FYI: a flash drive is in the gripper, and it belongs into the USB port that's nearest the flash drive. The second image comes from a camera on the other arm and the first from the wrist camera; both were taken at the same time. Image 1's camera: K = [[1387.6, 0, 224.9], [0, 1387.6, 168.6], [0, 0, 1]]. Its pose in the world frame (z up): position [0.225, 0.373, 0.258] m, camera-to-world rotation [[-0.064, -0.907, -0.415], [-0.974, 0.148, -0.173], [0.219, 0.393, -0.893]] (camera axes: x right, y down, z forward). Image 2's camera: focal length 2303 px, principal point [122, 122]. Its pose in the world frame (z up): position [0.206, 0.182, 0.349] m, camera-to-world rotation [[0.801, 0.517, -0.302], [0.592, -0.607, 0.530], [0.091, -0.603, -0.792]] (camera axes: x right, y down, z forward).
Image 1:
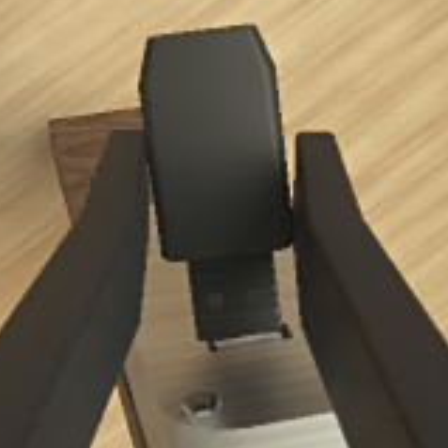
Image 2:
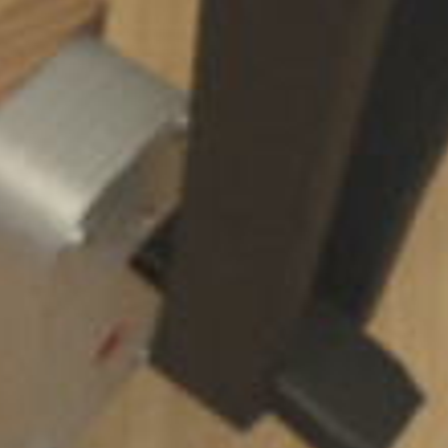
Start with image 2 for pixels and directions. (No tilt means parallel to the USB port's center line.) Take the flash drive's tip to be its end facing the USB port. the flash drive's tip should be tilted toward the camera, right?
no
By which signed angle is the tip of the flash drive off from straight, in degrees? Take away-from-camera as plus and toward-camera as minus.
-12°
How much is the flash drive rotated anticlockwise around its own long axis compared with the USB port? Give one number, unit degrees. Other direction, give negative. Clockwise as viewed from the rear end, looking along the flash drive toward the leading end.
-13
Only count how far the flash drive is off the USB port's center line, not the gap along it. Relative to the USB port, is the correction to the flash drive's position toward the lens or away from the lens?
Away from the lens
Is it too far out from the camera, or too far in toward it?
Too far in toward the camera, 1.3 mm.
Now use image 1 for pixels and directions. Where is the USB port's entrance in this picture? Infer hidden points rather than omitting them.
[248, 337]
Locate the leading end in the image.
[239, 331]
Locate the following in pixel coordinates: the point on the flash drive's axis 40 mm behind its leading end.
[203, 50]
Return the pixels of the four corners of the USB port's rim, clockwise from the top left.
[203, 336], [285, 321], [294, 338], [210, 352]
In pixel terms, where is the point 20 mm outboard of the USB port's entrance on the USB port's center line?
[240, 212]
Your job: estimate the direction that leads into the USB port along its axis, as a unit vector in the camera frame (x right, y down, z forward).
[0.06, 0.91, 0.42]
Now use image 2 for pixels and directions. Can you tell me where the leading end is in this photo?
[152, 232]
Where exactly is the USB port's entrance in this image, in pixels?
[127, 240]
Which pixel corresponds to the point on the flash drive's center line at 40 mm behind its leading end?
[381, 425]
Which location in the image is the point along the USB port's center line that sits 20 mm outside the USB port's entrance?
[247, 320]
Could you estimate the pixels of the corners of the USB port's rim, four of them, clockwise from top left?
[155, 202], [151, 222], [98, 278], [101, 259]
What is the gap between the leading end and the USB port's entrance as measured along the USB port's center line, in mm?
2.7 mm
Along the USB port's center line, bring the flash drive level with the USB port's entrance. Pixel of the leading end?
[136, 221]
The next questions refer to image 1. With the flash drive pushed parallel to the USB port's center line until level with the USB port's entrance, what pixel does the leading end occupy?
[241, 348]
